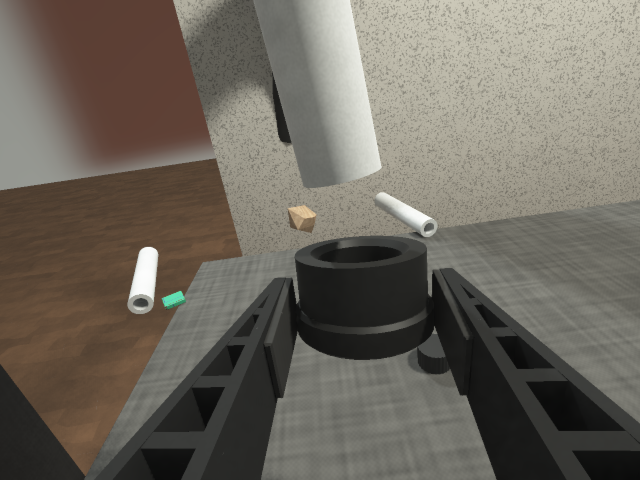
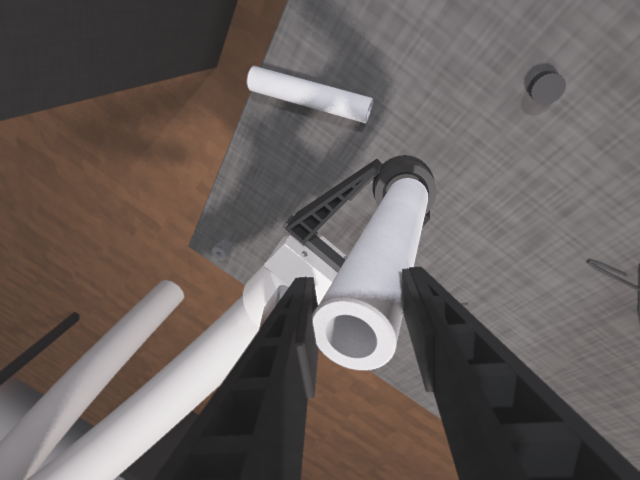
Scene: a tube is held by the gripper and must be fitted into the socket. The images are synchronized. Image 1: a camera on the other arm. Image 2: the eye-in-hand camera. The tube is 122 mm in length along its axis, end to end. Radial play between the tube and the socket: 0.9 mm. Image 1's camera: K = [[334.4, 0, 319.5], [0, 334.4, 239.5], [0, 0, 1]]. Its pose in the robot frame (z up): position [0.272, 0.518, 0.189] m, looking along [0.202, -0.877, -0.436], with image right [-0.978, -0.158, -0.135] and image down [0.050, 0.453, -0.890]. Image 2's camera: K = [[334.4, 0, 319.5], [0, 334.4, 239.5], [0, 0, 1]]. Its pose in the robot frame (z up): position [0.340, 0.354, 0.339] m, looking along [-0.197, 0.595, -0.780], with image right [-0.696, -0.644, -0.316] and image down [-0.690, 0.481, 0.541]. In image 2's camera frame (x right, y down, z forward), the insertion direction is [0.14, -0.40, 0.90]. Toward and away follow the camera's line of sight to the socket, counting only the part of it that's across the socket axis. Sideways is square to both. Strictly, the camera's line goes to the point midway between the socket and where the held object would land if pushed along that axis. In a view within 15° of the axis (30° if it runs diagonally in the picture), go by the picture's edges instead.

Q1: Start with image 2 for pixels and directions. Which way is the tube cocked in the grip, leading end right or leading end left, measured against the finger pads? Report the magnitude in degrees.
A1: Right, 17°
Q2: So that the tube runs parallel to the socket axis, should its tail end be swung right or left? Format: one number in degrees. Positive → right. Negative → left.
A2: 11
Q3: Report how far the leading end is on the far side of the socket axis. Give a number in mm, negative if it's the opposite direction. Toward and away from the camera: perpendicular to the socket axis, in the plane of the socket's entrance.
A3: -4.1
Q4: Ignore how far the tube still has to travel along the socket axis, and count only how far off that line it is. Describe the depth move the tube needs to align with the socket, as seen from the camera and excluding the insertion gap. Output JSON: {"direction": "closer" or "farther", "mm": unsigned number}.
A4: {"direction": "farther", "mm": 4.1}
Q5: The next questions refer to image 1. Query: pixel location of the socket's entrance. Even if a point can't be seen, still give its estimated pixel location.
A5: (358, 249)
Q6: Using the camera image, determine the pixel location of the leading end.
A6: (341, 175)
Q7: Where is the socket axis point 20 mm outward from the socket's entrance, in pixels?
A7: (354, 180)
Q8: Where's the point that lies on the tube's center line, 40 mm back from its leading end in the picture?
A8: (305, 19)
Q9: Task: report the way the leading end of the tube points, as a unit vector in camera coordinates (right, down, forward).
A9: [0.25, 0.91, 0.32]
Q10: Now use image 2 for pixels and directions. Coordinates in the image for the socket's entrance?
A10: (405, 194)
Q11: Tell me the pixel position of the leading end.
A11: (407, 197)
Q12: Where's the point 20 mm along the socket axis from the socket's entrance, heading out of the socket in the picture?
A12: (408, 203)
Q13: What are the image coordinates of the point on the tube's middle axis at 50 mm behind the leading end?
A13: (393, 231)
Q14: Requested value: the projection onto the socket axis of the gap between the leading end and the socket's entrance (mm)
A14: 21.4 mm
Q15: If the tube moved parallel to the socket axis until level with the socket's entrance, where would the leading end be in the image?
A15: (404, 188)
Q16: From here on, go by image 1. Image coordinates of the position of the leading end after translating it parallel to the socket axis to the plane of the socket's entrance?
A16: (347, 248)
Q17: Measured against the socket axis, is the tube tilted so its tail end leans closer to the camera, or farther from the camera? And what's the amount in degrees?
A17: Closer, 8°
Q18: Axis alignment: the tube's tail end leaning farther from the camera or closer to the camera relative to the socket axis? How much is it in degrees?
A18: Closer, 8°
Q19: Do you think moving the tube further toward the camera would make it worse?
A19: No
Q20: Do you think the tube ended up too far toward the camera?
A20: No
